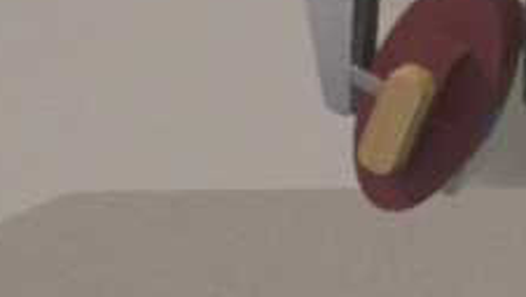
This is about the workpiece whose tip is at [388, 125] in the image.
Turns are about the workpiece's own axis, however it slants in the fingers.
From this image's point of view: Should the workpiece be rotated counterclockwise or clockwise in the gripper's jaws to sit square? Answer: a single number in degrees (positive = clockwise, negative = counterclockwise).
-31

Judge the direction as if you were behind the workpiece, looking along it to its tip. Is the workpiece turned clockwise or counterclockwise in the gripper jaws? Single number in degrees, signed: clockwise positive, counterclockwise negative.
-31
